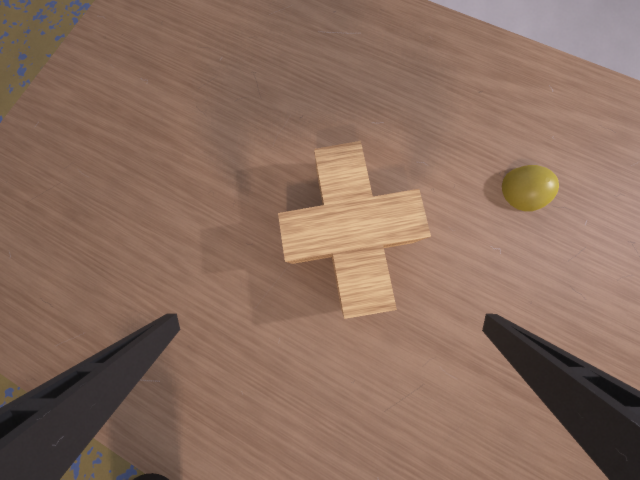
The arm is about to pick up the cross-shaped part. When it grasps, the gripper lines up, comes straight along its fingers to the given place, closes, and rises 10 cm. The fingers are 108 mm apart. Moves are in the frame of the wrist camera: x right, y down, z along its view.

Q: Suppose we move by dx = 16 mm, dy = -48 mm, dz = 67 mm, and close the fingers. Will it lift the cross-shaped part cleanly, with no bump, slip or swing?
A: Yes.

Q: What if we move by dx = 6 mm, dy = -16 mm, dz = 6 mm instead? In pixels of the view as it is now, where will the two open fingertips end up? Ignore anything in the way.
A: [203, 274] and [487, 273]

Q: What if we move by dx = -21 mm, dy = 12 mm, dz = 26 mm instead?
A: [168, 327] and [397, 328]
